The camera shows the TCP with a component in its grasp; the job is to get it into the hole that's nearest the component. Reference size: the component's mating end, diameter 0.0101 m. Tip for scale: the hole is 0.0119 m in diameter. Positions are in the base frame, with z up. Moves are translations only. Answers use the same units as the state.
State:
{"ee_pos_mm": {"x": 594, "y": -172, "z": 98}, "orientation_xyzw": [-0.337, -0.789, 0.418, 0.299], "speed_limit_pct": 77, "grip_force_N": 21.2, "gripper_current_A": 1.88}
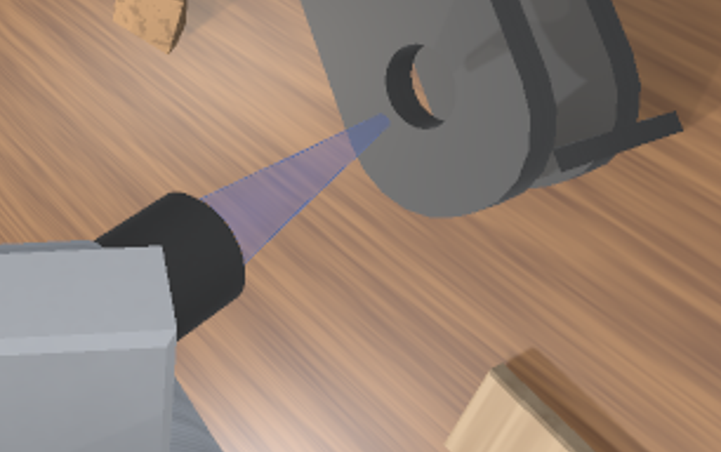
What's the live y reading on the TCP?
-172

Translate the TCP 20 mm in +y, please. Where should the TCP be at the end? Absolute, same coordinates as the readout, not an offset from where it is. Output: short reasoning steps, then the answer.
Now at {"x": 594, "y": -172, "z": 98}
Move by {"x": 0, "y": 20, "z": 0}
x: 594 + 0 = 594
y: -172 + 20 = -152
z: 98 + 0 = 98
Final answer: {"x": 594, "y": -152, "z": 98}

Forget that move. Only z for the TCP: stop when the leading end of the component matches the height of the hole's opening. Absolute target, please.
{"x": 594, "y": -172, "z": 92}
